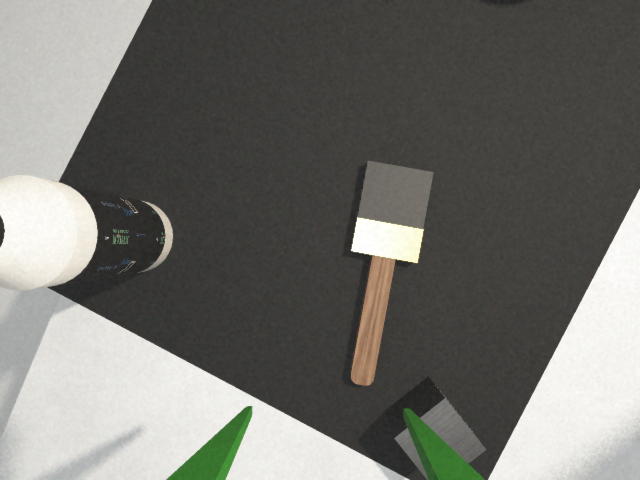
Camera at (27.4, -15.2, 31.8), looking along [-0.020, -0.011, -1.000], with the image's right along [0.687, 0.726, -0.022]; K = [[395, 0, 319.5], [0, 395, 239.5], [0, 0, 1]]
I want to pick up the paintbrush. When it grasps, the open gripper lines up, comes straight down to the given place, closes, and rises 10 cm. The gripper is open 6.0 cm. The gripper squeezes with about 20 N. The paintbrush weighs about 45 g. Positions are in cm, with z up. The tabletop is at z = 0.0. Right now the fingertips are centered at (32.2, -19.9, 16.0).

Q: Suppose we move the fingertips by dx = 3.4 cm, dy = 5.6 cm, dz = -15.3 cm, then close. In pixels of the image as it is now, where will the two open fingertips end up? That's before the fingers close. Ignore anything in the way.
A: (371, 310) and (448, 310)

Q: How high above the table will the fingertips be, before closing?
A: 0.7 cm

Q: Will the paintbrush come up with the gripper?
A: No

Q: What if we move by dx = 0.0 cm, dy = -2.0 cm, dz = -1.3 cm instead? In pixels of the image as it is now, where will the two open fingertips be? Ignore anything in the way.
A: (225, 429) and (364, 431)

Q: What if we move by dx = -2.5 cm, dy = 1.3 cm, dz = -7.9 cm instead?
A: (264, 308) and (364, 309)

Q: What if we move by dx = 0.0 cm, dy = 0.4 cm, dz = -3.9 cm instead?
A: (273, 371) and (394, 372)
